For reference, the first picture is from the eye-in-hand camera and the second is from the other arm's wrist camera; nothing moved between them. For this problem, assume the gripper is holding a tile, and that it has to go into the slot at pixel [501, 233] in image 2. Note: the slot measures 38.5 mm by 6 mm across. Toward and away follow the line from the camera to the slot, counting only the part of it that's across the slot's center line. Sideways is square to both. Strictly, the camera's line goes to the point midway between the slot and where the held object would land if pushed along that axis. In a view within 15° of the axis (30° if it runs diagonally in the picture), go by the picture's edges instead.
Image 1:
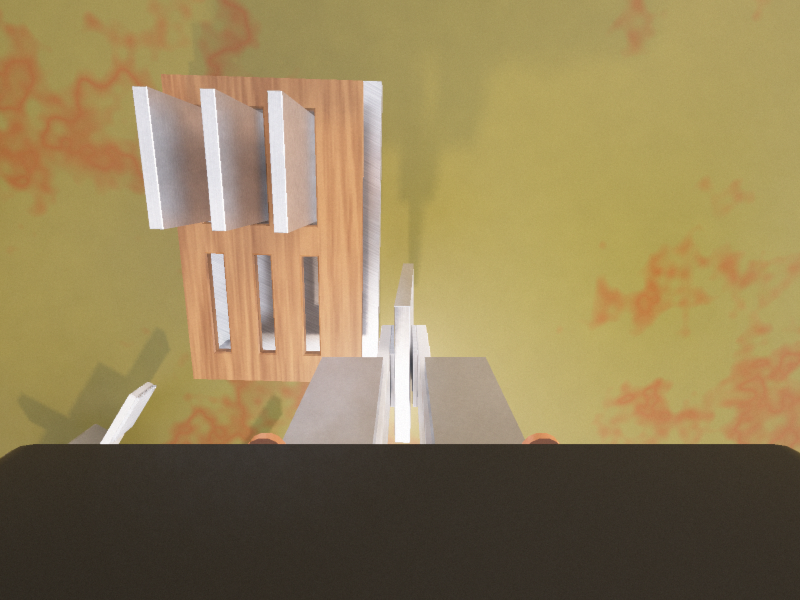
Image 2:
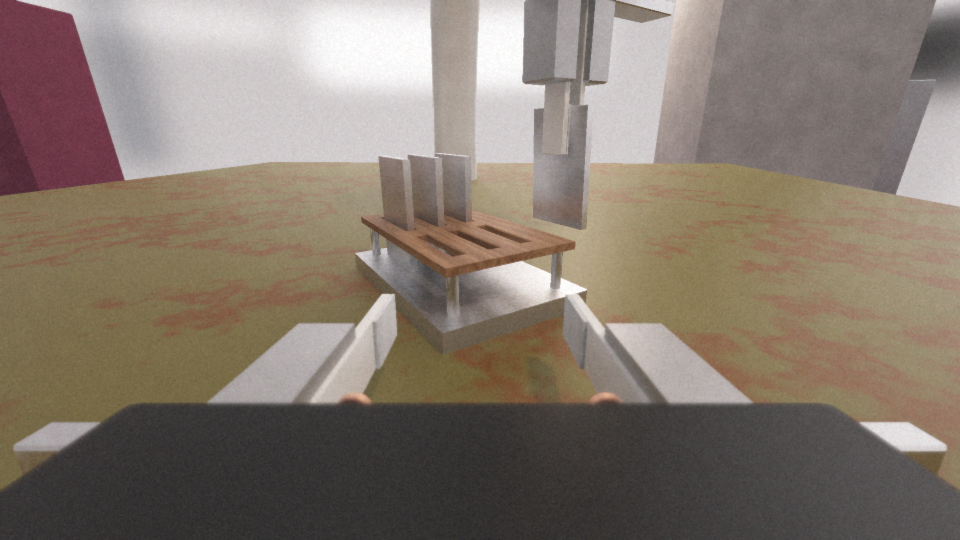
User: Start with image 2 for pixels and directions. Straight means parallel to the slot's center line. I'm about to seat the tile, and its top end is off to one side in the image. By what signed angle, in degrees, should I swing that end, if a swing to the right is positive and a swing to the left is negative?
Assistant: 2°
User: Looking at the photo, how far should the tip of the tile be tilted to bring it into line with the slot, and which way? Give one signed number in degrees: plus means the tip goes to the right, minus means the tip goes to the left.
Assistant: -2°
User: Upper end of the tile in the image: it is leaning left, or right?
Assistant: left
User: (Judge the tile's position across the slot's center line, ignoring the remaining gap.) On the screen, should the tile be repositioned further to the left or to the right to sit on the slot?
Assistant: It should be repositioned further to the left.
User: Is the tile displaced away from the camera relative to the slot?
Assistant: Yes
